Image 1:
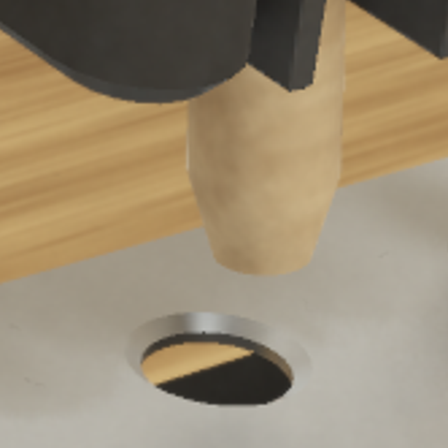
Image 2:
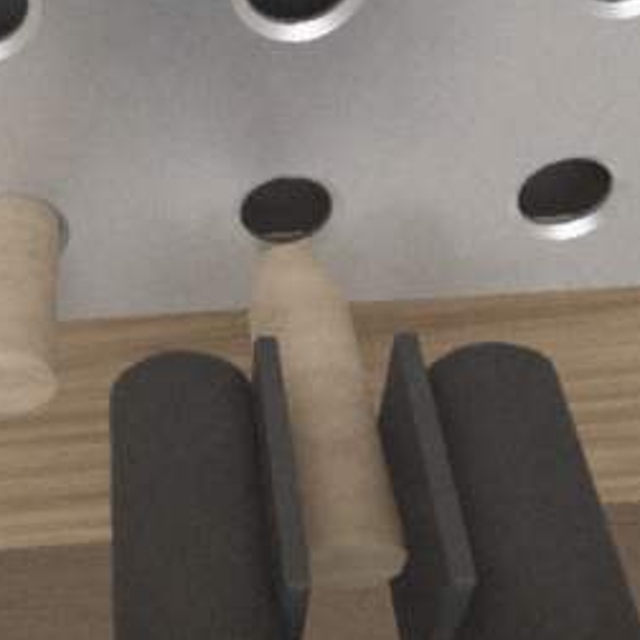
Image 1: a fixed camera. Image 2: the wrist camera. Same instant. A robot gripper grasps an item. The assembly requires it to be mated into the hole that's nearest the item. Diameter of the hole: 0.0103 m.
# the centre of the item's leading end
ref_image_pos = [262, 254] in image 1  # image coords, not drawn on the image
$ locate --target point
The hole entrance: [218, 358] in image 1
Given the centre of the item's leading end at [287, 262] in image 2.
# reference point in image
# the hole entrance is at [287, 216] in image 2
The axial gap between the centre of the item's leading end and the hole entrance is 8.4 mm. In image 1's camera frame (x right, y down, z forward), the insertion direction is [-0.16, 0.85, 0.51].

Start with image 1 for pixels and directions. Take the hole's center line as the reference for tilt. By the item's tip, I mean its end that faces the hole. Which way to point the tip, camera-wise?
Away from the camera.

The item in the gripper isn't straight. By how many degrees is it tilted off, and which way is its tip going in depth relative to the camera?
1.9°, tip toward the camera

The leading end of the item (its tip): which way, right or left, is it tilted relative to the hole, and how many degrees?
Right, 5.8°

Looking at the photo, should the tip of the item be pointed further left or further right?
It should be pointed further left.

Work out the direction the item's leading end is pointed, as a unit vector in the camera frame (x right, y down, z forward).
[-0.06, 0.87, 0.49]

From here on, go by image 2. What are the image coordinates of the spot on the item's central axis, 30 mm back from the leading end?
[343, 529]

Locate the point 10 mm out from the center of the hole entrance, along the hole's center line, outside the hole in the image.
[298, 284]

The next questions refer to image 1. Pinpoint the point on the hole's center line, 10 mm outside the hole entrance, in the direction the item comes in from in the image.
[235, 225]

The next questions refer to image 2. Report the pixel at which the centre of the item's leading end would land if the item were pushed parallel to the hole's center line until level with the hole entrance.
[277, 205]

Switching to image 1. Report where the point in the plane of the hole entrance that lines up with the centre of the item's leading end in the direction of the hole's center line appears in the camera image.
[247, 365]

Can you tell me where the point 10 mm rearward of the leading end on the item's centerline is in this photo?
[265, 112]

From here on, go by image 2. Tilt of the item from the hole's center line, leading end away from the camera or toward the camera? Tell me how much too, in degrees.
toward, 5.7 degrees

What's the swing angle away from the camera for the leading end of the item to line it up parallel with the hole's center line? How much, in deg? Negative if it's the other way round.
5.7
